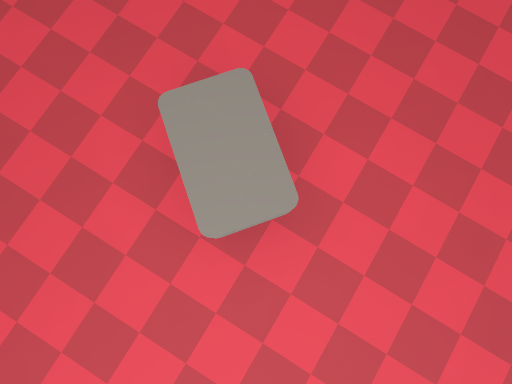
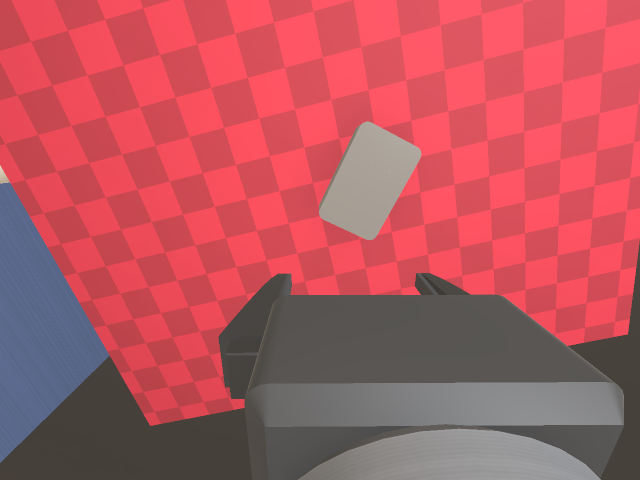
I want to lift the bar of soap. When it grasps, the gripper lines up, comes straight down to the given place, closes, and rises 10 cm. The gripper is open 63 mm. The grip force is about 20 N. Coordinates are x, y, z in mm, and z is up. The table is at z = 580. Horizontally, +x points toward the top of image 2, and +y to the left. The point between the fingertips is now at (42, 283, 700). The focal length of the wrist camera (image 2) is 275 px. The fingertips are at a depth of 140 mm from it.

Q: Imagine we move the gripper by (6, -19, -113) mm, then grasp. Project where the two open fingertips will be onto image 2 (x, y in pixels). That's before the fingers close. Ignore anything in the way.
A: (324, 217) and (394, 217)

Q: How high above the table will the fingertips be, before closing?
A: 7 mm

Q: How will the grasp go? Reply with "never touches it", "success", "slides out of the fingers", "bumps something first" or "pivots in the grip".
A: bumps something first

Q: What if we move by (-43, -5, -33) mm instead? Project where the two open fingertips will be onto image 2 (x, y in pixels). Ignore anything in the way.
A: (305, 316) and (399, 315)

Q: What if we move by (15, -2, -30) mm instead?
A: (298, 234) and (403, 233)

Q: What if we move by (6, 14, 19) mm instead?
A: (256, 287) and (399, 286)

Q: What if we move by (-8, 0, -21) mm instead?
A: (295, 275) and (401, 275)

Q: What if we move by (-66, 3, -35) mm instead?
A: (295, 342) and (384, 342)

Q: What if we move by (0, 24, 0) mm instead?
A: (244, 279) and (368, 279)

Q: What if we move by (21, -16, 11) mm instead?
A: (324, 246) and (463, 246)
